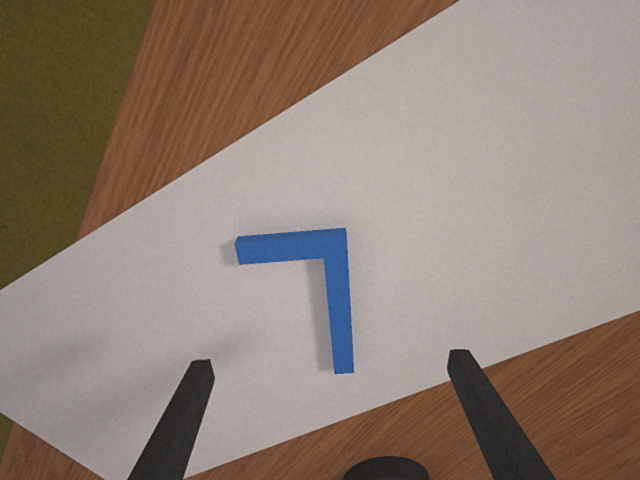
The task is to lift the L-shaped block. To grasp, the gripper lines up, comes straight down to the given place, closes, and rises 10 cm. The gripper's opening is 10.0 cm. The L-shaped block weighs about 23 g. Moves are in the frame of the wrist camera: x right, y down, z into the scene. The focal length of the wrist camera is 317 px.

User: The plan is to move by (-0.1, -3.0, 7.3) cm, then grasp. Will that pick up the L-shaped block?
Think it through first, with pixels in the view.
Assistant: Open fingertips: (248, 277) and (401, 270)
Their height above the table: 0.6 cm
Way in: clear.
The fingers overlap it by 0.5 cm from their tips.
Width at the pads: 1.6 cm
Once gripped, the pads press on it head-on.
Weight: about 23 g
Center of mass: (322, 290), 1.6 cm horizontally from the middle of where it's gripped
The pads can hold that.
Answer: Yes

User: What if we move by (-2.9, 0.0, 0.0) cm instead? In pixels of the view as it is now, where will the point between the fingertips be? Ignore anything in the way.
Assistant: (261, 363)

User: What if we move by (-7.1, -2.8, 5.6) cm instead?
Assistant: (208, 280)
